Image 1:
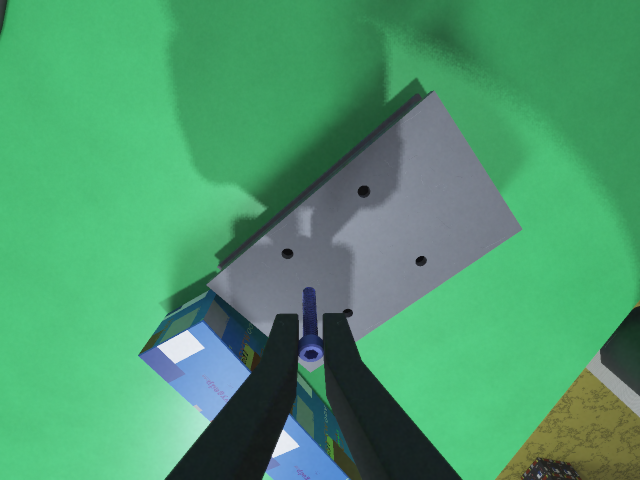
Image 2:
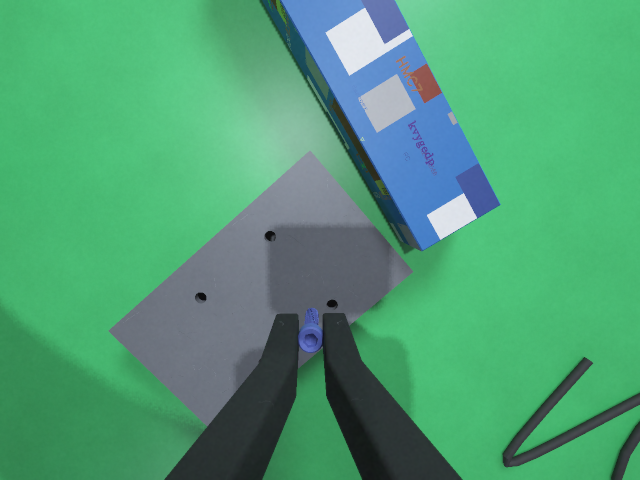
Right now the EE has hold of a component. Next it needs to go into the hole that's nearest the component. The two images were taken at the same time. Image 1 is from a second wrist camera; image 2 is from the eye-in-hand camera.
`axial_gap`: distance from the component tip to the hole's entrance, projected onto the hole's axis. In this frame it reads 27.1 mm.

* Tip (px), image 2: [312, 313]
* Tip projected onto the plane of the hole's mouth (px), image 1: [309, 263]
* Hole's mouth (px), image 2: [332, 305]
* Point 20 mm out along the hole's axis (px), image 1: [284, 272]
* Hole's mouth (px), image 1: [287, 253]
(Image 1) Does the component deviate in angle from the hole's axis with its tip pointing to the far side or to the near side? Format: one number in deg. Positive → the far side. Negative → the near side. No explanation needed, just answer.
-7
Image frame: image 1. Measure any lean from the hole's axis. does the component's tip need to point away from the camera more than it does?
yes
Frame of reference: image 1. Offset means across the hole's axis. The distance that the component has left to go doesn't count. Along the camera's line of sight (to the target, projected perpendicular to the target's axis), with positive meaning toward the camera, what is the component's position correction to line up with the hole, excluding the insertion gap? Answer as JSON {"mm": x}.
{"mm": 5.0}
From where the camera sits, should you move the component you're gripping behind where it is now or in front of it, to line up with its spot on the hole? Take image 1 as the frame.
In front
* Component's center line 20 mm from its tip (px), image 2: [311, 327]
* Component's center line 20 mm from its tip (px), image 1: [310, 324]
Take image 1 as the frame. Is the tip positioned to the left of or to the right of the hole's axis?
Right
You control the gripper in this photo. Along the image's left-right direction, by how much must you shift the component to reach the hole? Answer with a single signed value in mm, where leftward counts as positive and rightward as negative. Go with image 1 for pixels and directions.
+11.9 mm
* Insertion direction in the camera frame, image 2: [-0.03, -0.12, 0.99]
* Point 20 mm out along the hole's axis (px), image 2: [335, 319]
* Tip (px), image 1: [309, 291]
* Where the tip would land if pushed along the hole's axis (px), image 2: [311, 294]
